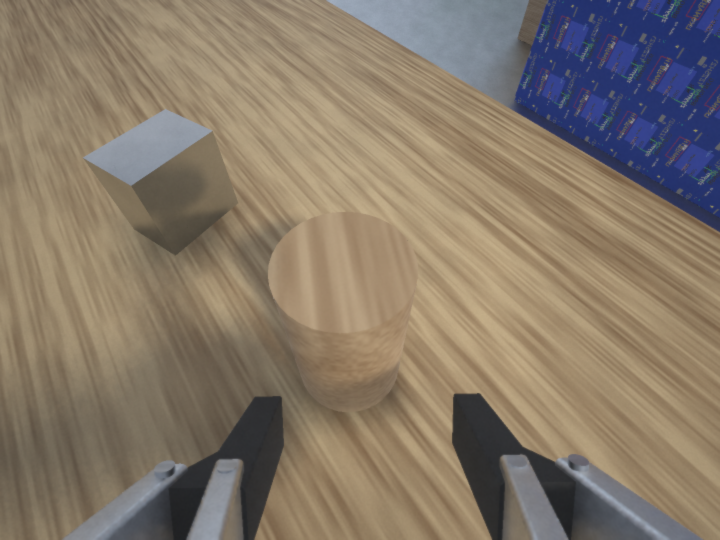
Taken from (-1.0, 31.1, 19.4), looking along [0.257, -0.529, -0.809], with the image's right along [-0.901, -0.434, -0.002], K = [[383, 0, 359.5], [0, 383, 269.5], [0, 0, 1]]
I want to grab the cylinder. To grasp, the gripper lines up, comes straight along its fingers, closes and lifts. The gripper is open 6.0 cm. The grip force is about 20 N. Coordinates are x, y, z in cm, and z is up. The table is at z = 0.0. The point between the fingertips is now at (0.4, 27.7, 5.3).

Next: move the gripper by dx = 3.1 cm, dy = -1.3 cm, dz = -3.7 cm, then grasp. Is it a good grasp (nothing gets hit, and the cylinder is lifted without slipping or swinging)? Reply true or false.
false
